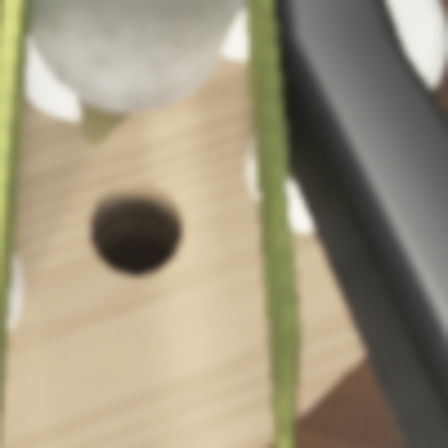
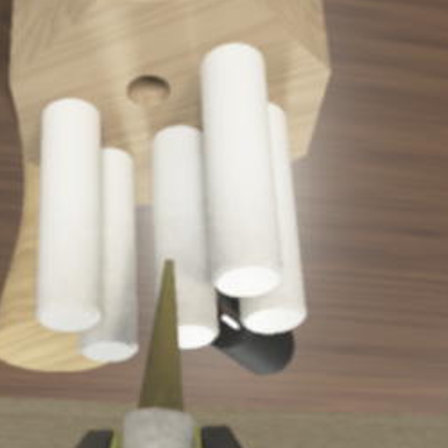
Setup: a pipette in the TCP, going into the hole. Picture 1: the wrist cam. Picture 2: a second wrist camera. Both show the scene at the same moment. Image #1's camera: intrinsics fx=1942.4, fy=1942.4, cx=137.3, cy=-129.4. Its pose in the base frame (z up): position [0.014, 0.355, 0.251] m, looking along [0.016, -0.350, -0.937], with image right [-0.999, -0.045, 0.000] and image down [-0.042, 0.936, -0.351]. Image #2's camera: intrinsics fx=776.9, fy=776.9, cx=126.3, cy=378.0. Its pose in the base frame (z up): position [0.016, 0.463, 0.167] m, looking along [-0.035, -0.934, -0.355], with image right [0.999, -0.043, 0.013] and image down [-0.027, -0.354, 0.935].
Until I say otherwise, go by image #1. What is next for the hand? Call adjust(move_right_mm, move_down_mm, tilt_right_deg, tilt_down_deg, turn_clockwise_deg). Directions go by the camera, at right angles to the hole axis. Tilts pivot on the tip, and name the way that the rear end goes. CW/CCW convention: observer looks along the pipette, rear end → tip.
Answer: adjust(3.6, 0.1, -5, 1, 0)
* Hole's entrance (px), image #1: (136, 229)
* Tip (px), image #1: (95, 135)
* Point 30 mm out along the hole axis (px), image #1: (136, 172)
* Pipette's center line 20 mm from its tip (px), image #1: (112, 73)
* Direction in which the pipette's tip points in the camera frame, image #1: [-0.09, 0.36, 0.93]
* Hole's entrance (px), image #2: (148, 91)
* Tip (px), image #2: (169, 260)
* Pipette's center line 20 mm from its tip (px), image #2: (164, 348)
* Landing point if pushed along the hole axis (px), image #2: (163, 90)
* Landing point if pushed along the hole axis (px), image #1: (103, 228)
